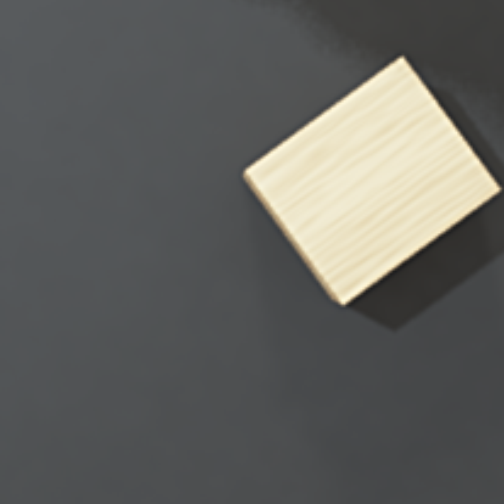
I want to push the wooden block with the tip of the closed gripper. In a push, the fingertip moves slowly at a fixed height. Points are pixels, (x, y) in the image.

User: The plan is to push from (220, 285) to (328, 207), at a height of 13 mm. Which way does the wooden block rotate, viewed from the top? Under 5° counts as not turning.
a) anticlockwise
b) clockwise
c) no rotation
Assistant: c
